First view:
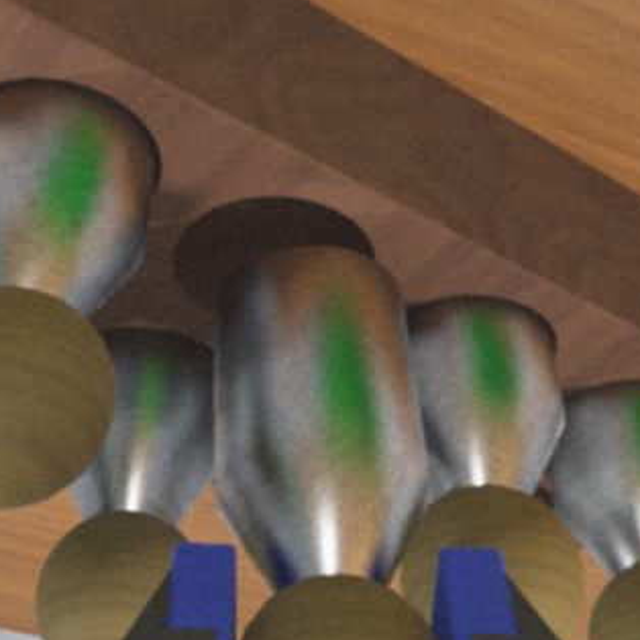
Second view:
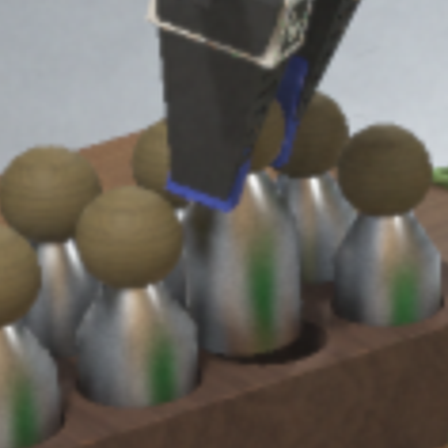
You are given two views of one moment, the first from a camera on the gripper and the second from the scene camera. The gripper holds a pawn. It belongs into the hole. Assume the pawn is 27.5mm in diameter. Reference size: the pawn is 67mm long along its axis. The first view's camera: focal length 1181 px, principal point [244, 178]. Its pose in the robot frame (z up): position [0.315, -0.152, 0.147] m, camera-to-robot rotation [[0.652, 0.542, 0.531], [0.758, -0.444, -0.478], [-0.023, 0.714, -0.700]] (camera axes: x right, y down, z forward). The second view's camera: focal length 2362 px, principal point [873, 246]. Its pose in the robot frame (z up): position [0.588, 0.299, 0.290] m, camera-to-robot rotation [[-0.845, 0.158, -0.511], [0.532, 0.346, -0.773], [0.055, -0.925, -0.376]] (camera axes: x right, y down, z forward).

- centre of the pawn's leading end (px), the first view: [307, 305]
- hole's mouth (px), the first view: [273, 265]
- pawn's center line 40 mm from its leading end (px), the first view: [328, 563]
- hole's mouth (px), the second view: [268, 340]
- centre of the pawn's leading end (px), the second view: [246, 331]
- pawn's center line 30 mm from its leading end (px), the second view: [239, 222]
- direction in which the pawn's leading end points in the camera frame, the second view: [-0.05, 0.90, 0.42]
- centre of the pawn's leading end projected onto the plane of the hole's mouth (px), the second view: [246, 346]
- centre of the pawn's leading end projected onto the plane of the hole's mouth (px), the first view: [307, 282]
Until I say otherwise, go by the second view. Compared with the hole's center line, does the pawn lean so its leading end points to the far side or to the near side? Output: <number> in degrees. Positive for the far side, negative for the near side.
3
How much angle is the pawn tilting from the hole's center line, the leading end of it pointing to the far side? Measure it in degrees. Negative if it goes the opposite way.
3
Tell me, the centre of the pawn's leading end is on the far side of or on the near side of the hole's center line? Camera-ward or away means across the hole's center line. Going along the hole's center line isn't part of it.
near side
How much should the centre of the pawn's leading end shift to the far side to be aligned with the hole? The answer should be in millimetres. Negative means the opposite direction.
3.1
